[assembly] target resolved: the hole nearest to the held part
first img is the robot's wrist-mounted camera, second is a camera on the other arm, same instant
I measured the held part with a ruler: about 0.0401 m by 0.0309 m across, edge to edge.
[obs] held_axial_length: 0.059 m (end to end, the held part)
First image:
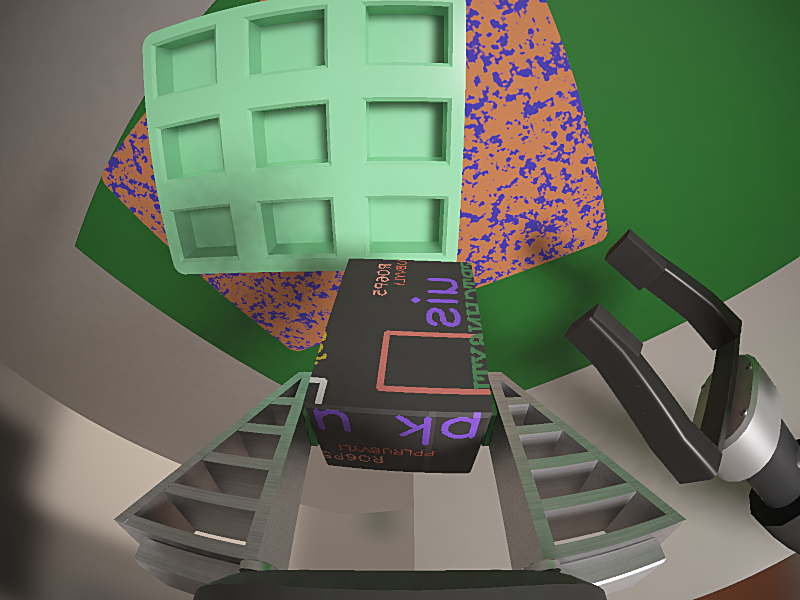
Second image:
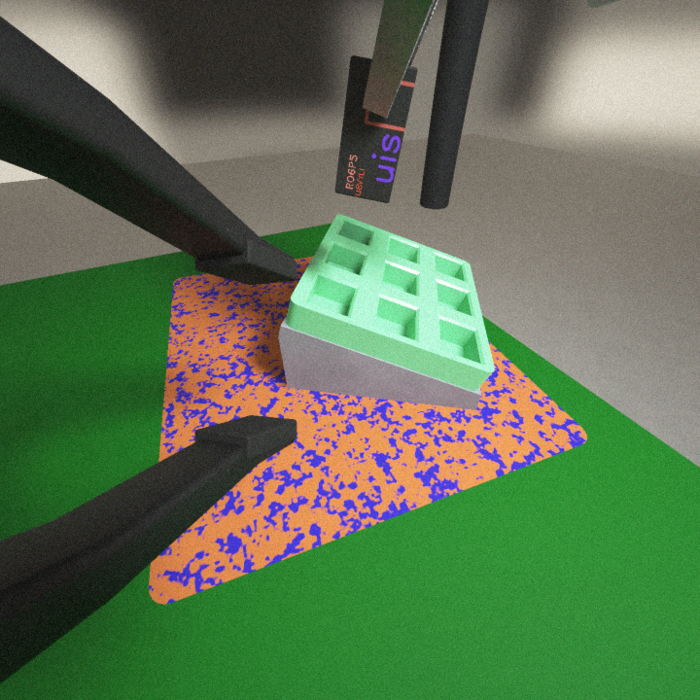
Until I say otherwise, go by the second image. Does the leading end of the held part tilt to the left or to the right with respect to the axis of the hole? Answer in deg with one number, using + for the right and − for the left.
9
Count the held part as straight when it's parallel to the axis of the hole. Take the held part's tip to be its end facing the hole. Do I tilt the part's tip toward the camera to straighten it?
No.
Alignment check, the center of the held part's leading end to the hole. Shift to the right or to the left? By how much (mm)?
0.1 mm right
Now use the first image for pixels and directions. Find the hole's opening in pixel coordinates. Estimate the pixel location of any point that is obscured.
(406, 227)
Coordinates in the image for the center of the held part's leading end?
(409, 295)
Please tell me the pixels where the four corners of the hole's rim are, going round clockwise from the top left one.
(367, 199), (444, 199), (442, 254), (369, 254)
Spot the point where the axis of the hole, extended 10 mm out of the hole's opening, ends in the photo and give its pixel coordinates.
(406, 233)
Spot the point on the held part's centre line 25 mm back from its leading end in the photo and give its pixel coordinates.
(405, 347)
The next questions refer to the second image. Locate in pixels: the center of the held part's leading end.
(365, 190)
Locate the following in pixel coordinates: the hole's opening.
(332, 292)
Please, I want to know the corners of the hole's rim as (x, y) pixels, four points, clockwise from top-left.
(319, 272), (356, 286), (348, 315), (305, 300)
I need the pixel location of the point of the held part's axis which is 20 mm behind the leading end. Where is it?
(372, 153)
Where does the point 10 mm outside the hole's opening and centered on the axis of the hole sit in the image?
(336, 281)
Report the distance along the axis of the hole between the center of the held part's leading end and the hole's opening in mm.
76.2 mm
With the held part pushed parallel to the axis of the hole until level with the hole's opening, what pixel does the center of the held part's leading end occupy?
(332, 292)
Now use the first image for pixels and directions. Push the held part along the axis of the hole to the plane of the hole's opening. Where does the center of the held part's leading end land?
(406, 227)
